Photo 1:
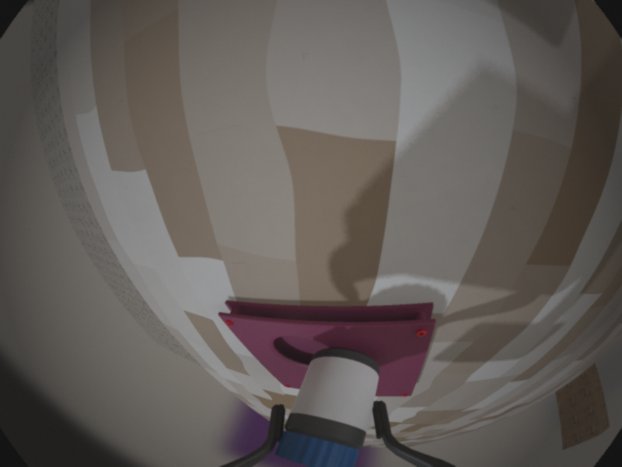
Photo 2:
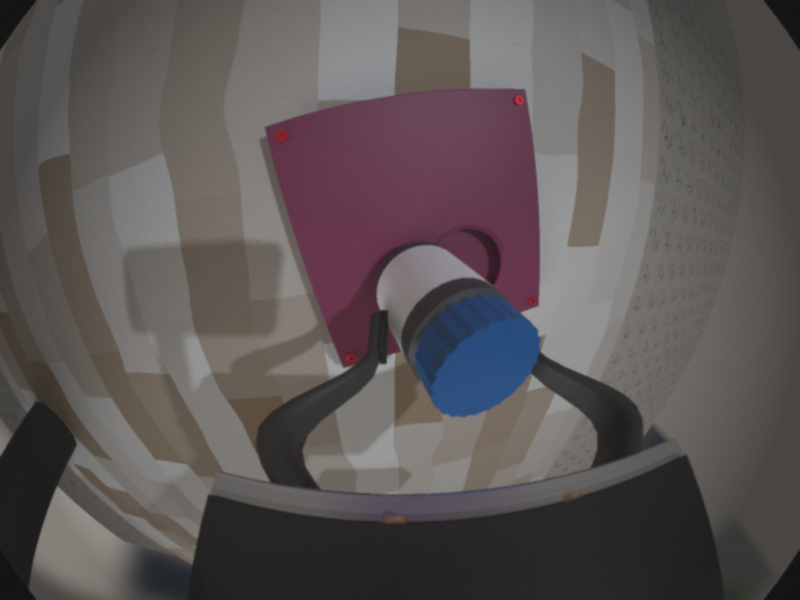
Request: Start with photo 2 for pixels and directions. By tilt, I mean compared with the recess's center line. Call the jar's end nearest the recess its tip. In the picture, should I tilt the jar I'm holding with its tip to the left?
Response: No

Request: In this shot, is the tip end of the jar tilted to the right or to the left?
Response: It's tilted to the left.

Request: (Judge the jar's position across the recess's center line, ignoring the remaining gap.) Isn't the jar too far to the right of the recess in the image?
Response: No

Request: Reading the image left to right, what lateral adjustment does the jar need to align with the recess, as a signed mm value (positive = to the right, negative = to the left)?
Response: +23.0 mm

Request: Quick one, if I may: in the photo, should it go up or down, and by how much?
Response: Up, 2.3 mm

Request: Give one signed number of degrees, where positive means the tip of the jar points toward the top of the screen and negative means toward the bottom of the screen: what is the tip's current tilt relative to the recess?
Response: 3.1

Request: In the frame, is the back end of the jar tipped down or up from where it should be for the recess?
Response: down
